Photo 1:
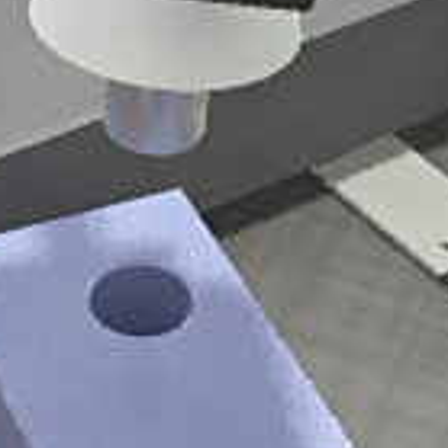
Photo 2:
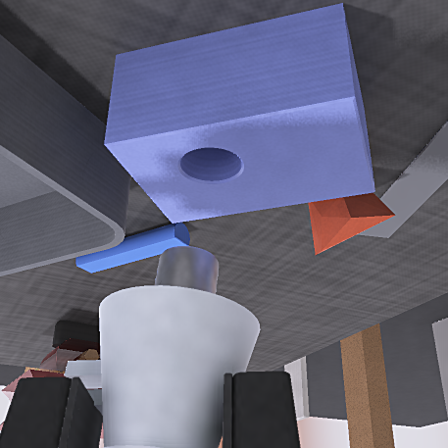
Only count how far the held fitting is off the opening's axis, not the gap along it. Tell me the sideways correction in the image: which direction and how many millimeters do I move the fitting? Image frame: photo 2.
Right, 4 mm
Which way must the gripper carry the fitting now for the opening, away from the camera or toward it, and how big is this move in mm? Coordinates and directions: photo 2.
Away from the camera, 1 mm.
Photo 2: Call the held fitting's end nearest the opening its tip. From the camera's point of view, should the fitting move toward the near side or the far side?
Toward the far side.
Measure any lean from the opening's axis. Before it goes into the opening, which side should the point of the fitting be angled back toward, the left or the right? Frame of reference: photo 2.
It should be angled back toward the left.
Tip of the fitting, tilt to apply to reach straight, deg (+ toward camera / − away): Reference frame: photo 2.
4°
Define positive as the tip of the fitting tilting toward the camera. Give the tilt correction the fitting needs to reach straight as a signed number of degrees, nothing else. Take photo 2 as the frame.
4
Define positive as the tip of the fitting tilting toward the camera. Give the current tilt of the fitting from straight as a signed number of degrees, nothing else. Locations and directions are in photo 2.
-4
